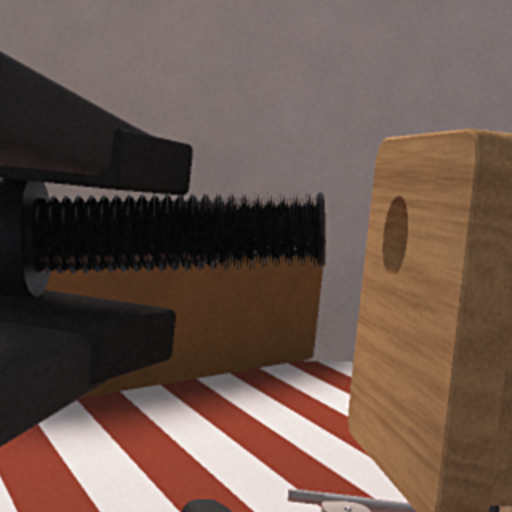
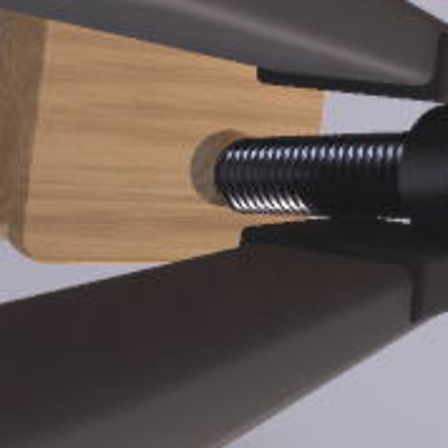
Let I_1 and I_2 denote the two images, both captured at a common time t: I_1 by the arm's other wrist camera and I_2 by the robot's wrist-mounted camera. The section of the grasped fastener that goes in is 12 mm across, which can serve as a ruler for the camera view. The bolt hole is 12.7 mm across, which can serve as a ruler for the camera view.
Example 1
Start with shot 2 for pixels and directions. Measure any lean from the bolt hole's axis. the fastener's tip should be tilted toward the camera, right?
no
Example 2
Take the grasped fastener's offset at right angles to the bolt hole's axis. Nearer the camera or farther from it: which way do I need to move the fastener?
Farther from it.
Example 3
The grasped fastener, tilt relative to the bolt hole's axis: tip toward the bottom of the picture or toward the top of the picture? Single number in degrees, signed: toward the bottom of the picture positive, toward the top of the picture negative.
9
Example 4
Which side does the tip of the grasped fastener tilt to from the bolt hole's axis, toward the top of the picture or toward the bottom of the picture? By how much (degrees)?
down, 9 degrees
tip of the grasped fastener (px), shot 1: (324, 230)
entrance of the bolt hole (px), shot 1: (394, 236)
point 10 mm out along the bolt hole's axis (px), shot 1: (332, 229)
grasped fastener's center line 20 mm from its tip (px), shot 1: (191, 232)
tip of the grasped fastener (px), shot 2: (245, 175)
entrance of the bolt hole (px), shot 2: (228, 168)
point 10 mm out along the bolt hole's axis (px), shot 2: (255, 175)
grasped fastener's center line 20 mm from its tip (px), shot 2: (331, 175)
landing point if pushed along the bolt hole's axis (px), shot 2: (212, 167)
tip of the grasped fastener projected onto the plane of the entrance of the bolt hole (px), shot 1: (399, 237)
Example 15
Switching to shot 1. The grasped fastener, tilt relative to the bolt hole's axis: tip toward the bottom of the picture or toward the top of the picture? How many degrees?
up, 7 degrees
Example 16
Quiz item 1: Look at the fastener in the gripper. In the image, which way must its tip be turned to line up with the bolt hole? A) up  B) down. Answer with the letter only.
B
